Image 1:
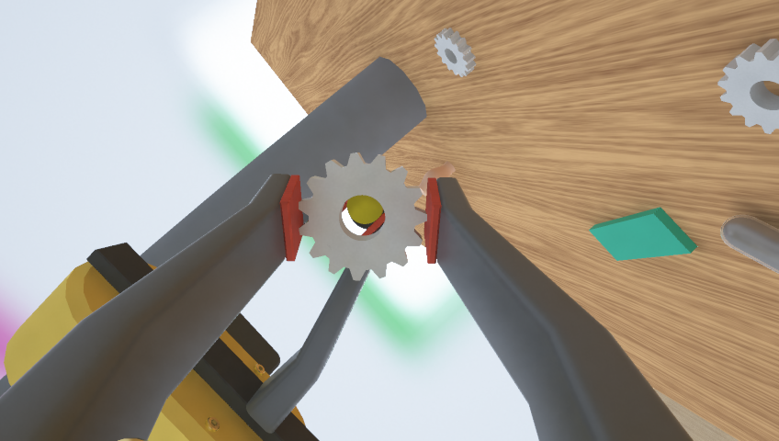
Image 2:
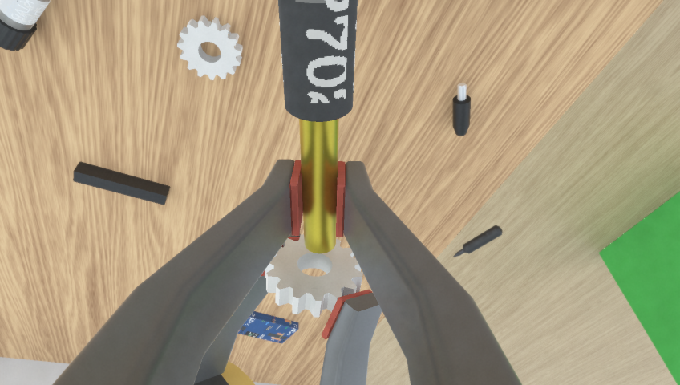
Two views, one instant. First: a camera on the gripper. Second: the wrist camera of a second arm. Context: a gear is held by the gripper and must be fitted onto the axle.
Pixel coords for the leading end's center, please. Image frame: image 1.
(363,214)

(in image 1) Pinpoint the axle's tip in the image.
(364,206)

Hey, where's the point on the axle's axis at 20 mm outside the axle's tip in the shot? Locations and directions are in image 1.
(361,204)

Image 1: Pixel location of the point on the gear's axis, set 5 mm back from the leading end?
(362,216)

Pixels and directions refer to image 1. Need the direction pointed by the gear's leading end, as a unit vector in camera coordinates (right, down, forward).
[0.01, -0.16, 0.99]

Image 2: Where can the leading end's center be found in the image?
(314,264)

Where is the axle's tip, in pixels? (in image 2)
(320,242)

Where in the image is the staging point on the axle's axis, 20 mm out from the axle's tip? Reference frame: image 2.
(320,280)

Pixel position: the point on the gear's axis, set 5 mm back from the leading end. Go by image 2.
(313,274)

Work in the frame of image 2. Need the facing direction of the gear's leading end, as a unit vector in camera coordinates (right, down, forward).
[0.11, -0.85, -0.52]

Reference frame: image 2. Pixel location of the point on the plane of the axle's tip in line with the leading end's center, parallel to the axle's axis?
(314,245)

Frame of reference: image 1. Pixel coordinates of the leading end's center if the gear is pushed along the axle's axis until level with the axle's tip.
(365,214)

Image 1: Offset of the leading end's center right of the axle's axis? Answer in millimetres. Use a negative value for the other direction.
0

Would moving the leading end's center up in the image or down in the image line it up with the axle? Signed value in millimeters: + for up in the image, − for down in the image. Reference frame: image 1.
2

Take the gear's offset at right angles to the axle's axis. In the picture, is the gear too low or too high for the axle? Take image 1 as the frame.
It's too low in the picture.

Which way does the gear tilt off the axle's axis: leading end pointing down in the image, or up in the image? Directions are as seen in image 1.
up

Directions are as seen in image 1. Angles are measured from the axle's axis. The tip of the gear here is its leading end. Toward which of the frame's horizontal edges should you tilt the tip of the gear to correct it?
Toward the bottom edge

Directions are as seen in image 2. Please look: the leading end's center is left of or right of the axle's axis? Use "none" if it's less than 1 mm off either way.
left

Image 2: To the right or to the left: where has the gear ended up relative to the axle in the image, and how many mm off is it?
To the left, 2 mm

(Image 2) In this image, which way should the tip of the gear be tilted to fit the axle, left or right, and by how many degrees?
Left, 5.6 degrees

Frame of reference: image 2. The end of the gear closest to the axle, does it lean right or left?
It leans right.
